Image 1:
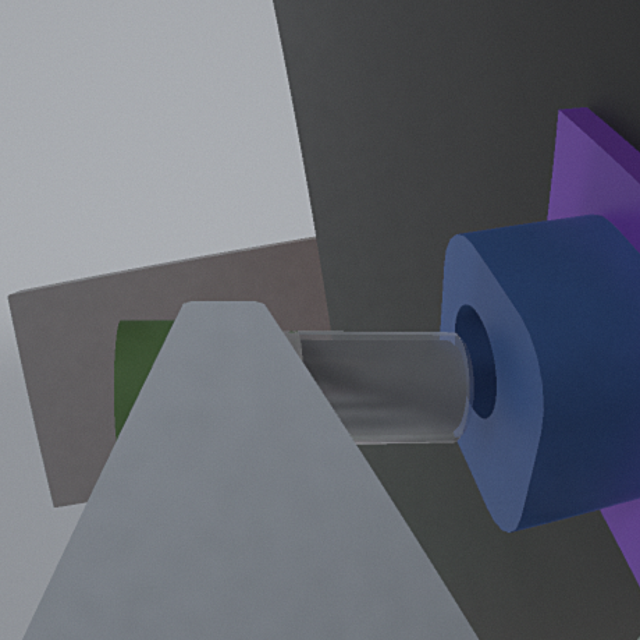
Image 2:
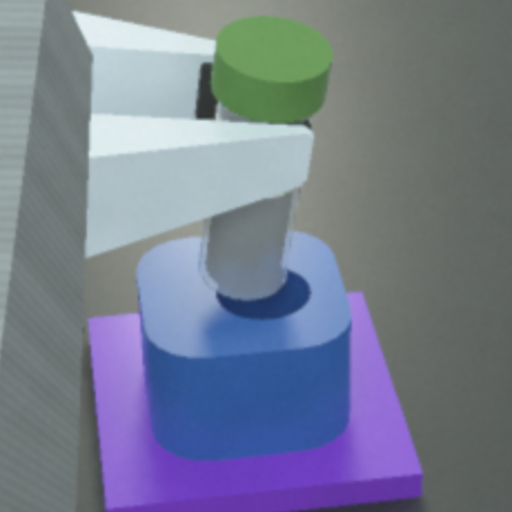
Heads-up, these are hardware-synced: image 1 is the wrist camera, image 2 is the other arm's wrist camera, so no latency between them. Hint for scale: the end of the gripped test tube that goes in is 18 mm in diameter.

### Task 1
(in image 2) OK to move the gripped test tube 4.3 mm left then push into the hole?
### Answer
Not yet. That move goes the wrong way. Tilt the gripped test tube's tail end 8° left and 7° to the far side, pivoting on its tip. Move the gripped test tube 4.3 mm right. Then slide it straight in.
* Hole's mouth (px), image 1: (474, 361)
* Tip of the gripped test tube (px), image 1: (457, 387)
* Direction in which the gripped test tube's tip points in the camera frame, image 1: [1.00, 0.00, 0.00]
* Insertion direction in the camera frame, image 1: [0.98, -0.18, 0.00]
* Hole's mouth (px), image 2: (263, 292)
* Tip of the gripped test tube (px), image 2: (241, 273)
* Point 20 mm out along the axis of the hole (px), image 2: (261, 208)
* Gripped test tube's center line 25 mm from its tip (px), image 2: (255, 176)
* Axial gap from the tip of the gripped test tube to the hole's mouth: 4.5 mm
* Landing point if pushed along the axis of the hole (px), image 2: (242, 291)
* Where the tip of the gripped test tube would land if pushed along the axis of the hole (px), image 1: (483, 382)
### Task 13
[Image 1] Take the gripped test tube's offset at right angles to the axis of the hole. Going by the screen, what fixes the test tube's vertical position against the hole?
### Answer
Bring it higher
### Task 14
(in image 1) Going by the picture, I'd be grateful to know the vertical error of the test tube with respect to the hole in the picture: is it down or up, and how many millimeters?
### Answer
Down, 3.6 mm
